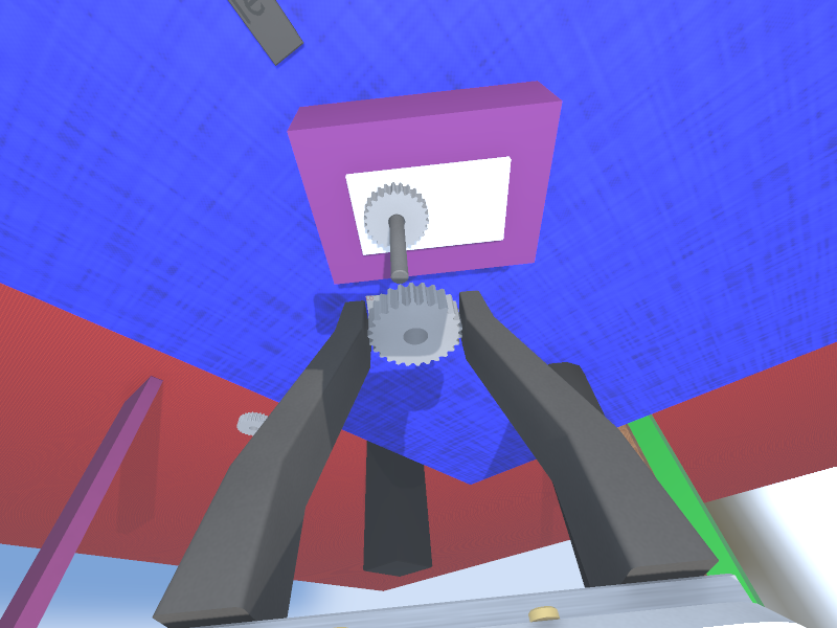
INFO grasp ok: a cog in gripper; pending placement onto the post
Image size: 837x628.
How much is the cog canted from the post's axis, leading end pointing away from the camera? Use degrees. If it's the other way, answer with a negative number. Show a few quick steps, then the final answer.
If it were straight, the cog would be seen about 45° from end-on
It's seen about 45° from end-on
Its back end leans 45 - 45 = 0°
So: 0
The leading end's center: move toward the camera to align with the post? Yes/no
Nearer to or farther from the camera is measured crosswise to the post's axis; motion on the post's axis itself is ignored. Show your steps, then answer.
Leading end at (413,317), post at (399,277)
Gap along the axis ≈ 28.7 mm
Pushed straight on, it lands at (410,274)
Its miss has a component of 2.5 px toward the camera
Scale that way ≈ 1.67 px/mm
Offset = 2.5 / 1.67 = 1.5 mm
So: No
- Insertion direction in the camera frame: [-0.07, -0.70, 0.71]
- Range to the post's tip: 17.6 cm
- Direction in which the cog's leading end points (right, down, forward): [-0.07, -0.70, 0.71]
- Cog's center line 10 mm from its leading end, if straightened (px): (415,334)
